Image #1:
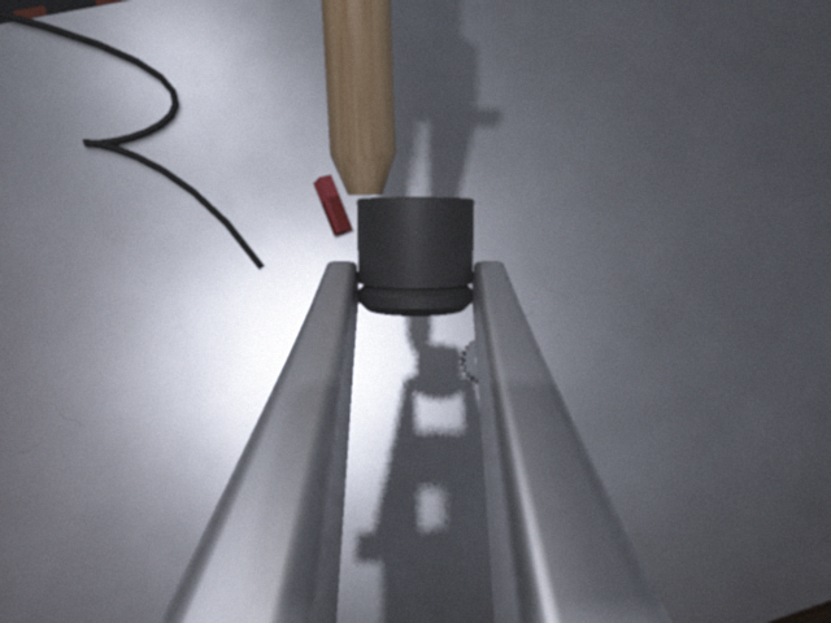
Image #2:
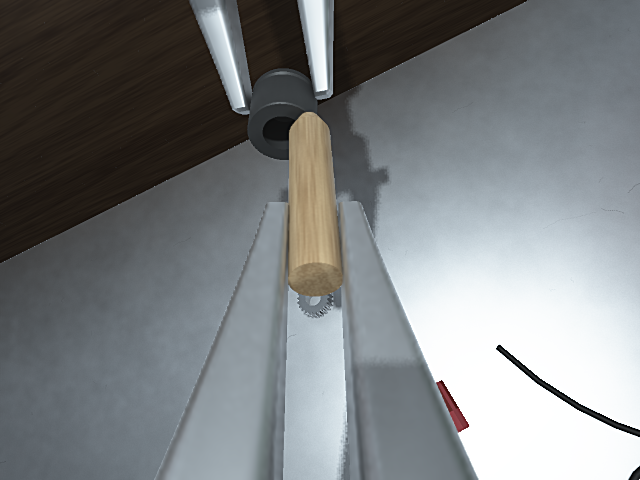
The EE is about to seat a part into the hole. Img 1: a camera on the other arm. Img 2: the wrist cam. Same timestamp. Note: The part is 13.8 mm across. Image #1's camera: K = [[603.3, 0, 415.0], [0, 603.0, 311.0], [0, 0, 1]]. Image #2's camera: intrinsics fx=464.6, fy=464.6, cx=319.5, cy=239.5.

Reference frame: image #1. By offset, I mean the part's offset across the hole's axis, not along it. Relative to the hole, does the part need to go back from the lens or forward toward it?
Back from the lens, 3.1 mm.
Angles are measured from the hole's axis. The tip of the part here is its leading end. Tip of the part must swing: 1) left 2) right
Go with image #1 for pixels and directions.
1
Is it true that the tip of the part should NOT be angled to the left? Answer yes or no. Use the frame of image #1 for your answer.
no
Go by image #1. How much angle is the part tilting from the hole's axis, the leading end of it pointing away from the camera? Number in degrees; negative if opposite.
2
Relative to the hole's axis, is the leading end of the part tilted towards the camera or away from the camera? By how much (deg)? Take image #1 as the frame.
away, 2°
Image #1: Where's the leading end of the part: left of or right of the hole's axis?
left
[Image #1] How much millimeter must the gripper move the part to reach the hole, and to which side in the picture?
10.7 mm to the right
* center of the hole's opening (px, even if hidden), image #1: (415, 199)
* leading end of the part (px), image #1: (365, 195)
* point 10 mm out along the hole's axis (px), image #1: (415, 151)
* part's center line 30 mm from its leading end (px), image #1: (358, 43)
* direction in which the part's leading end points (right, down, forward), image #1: [0.03, 0.98, 0.18]
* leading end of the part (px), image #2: (309, 120)
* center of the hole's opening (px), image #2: (282, 133)
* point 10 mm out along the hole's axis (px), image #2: (281, 151)
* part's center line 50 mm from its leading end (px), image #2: (313, 223)
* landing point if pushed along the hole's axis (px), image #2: (309, 119)
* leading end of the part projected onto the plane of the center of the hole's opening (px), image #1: (365, 198)
